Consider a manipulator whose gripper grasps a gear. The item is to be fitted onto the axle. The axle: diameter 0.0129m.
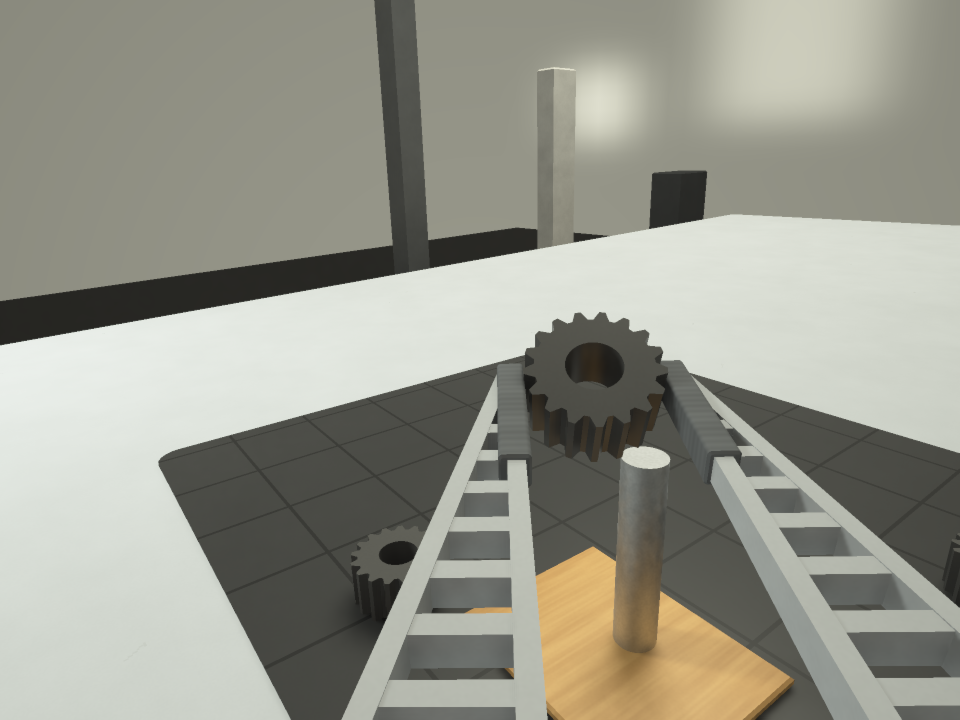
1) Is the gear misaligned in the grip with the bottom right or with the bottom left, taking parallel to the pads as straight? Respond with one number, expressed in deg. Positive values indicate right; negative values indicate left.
2

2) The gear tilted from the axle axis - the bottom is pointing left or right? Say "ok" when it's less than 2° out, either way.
Left

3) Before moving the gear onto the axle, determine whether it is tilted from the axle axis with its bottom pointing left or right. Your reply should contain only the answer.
Left

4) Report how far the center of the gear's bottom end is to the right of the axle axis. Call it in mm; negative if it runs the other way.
-14.5

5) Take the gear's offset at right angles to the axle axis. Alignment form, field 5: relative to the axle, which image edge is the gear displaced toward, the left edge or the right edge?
Left edge

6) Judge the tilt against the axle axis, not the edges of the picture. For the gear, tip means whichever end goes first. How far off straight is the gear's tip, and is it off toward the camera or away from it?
34°, away from the camera

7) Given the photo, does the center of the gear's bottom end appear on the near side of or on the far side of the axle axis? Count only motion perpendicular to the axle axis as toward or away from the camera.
Near side

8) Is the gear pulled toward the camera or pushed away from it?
pulled

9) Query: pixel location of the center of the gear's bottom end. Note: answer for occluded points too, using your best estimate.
(589, 403)

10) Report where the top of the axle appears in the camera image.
(645, 457)

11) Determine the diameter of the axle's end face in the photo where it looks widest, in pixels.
49 px

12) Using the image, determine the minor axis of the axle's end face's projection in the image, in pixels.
22 px

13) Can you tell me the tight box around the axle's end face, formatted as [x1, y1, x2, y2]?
[621, 446, 670, 468]

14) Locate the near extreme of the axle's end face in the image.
(645, 468)

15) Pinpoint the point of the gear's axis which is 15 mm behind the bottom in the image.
(594, 366)

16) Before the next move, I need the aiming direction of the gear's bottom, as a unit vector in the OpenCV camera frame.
[0.07, 0.60, 0.79]

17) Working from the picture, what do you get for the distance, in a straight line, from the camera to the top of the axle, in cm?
17.5 cm

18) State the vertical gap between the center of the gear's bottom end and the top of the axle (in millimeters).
20.6 mm

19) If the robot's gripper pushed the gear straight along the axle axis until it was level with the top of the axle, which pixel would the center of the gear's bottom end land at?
(587, 478)

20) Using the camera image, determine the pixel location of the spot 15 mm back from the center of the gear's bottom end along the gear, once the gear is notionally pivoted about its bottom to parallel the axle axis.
(591, 344)

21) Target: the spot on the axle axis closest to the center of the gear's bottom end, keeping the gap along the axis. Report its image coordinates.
(649, 386)
